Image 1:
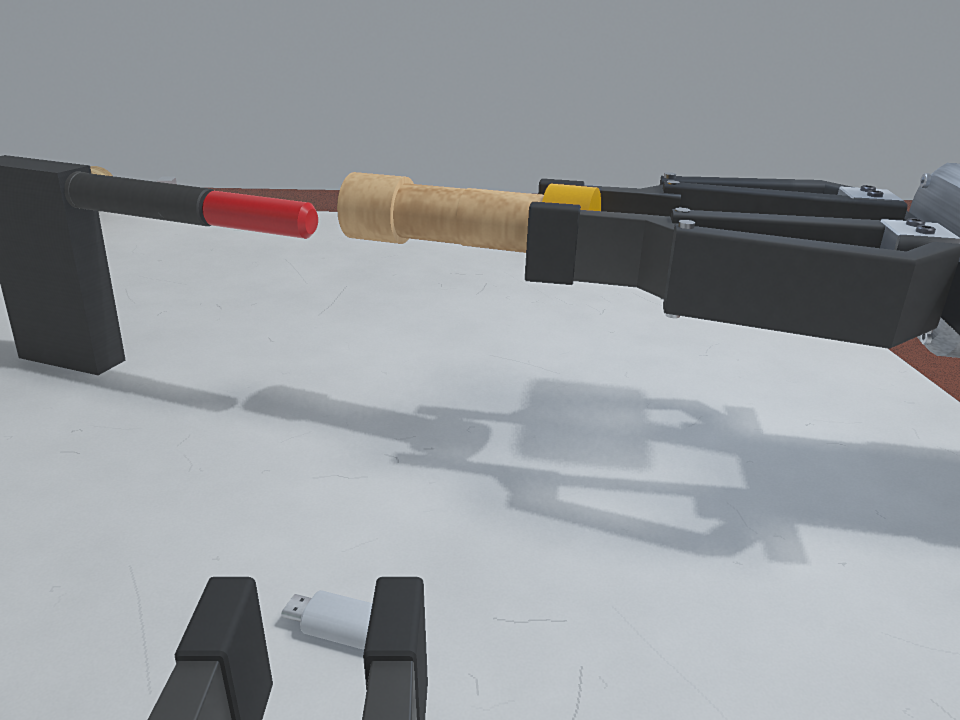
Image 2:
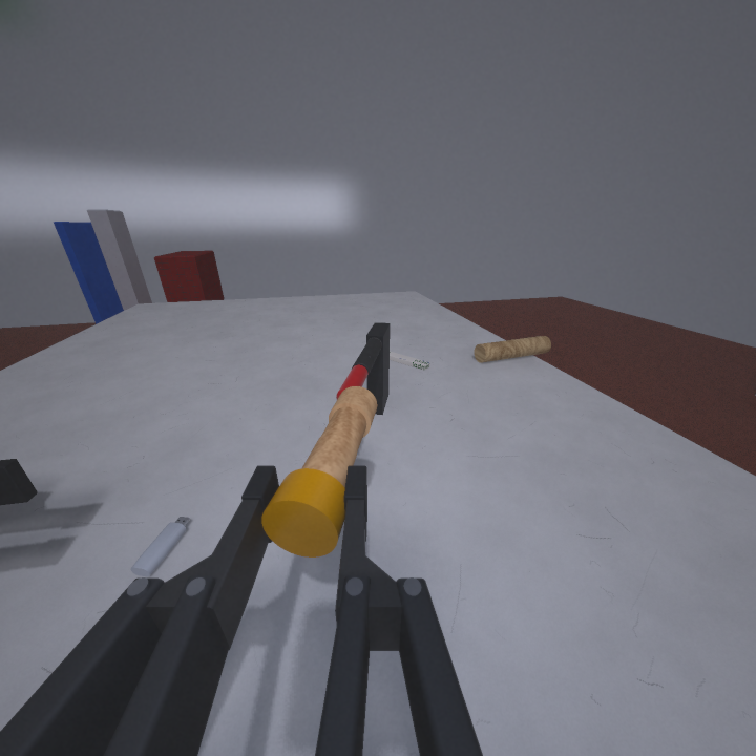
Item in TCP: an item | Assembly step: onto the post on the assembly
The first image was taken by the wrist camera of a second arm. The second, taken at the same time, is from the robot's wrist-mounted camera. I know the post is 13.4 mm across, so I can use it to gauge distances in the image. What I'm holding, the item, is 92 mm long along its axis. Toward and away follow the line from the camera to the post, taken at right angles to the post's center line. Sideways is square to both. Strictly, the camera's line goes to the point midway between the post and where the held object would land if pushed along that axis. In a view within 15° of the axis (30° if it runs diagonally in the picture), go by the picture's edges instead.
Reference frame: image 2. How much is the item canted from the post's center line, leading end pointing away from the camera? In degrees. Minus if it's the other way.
+1
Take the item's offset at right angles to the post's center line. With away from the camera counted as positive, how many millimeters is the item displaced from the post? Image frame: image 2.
-9 mm
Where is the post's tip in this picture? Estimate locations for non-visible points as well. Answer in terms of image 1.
(311, 221)
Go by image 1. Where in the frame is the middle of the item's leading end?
(352, 205)
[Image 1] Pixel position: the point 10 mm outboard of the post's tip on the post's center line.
(335, 224)
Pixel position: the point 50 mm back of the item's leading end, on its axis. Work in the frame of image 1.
(477, 218)
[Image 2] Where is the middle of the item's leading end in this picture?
(358, 403)
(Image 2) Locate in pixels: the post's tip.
(345, 399)
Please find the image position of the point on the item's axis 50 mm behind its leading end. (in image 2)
(334, 455)
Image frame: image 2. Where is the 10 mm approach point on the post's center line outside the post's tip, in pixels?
(340, 407)
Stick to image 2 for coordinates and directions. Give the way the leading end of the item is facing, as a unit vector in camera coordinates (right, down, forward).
[0.17, -0.42, 0.89]
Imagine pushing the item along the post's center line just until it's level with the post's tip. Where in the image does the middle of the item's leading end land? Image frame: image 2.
(361, 395)
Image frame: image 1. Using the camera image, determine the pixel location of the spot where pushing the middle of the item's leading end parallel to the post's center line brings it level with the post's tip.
(326, 202)
